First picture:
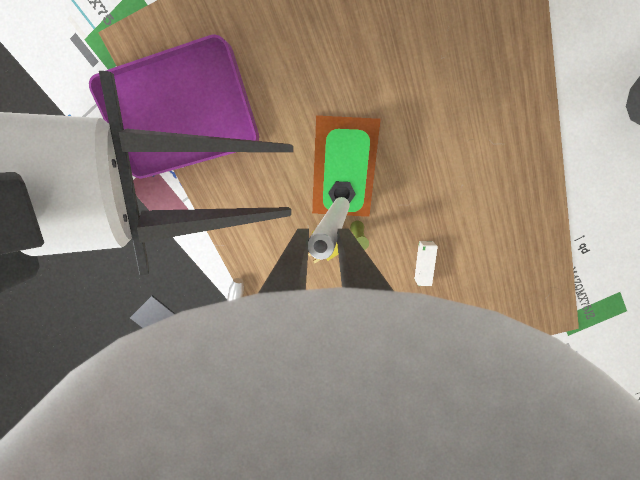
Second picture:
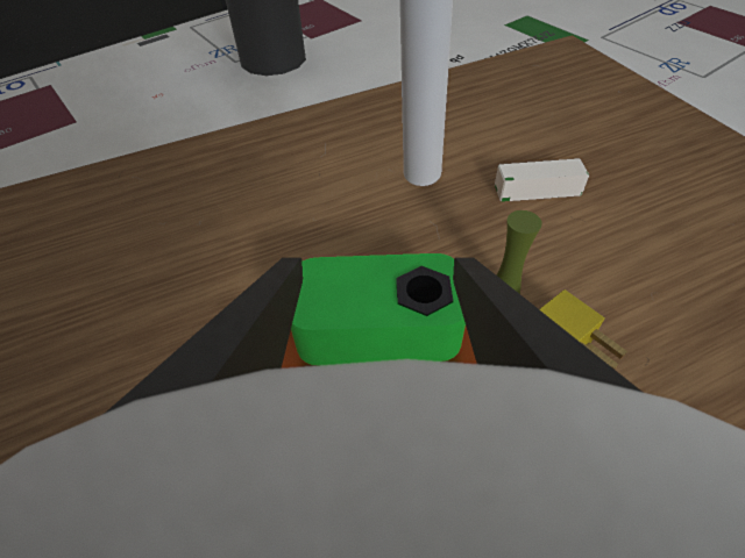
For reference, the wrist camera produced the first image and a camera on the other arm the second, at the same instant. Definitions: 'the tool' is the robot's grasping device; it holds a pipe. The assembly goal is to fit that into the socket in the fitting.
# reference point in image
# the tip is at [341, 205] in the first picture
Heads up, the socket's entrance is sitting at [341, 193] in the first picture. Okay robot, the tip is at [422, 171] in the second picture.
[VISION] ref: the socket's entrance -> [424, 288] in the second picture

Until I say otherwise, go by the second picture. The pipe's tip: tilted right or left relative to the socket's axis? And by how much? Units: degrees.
right, 1.3°
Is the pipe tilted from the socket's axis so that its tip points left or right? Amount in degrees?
right, 1.3°
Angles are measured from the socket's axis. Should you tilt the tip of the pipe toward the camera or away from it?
toward
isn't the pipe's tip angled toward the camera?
no
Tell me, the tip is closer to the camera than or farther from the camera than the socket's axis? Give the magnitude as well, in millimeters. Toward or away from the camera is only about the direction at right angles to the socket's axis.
closer, 4 mm
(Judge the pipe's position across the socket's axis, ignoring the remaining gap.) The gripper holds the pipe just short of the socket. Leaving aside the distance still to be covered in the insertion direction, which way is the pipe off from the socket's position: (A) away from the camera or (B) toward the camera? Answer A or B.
B
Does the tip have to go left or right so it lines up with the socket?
right
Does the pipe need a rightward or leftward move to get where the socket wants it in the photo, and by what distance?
Rightward, 4 mm
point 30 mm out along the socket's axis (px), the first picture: [342, 199]
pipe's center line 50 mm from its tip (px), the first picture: [334, 218]
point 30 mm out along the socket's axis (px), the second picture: [427, 245]
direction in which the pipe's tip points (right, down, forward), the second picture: [0.07, 0.54, 0.84]
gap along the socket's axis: 73 mm
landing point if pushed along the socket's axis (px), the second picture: [415, 294]
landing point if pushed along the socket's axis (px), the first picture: [339, 189]
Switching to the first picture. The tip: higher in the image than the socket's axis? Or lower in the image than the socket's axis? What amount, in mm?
higher, 5 mm
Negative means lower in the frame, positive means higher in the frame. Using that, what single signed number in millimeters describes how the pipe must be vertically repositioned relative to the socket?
-5 mm
